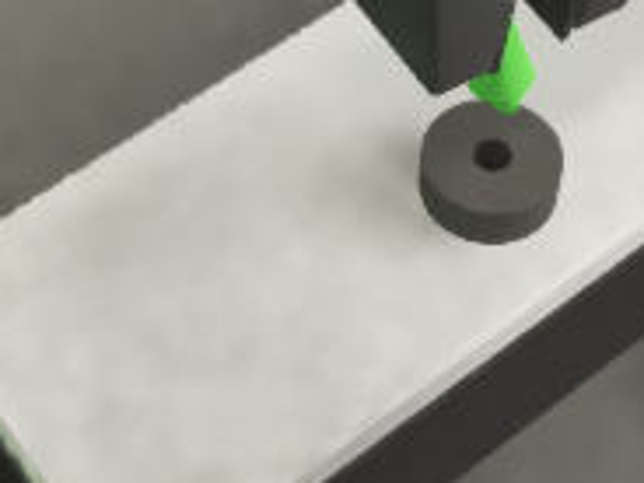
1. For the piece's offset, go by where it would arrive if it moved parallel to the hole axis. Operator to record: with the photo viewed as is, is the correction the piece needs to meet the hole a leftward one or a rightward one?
Leftward
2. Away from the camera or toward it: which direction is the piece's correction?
Toward the camera.
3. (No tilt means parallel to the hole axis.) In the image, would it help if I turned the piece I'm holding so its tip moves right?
No
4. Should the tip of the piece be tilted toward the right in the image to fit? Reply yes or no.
no
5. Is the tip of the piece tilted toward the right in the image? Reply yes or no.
yes
